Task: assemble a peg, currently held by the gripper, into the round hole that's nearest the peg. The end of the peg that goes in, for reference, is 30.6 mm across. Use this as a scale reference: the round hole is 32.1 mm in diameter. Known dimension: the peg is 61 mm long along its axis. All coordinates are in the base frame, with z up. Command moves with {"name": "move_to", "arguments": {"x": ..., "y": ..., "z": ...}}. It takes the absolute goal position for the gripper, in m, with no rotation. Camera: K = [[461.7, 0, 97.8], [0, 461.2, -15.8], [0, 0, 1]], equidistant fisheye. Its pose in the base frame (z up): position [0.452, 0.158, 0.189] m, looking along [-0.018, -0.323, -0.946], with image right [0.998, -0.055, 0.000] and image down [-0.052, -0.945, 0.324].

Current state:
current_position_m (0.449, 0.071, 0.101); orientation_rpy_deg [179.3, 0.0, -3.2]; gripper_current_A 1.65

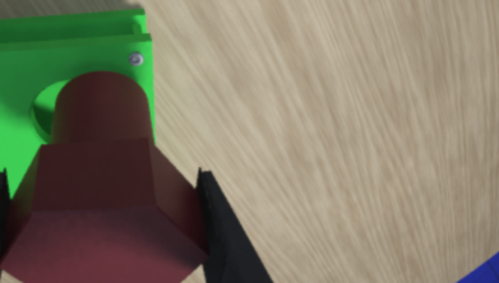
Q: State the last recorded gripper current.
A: 1.65 A
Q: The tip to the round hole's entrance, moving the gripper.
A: {"name": "move_to", "arguments": {"x": 0.440, "y": 0.062, "z": 0.095}}
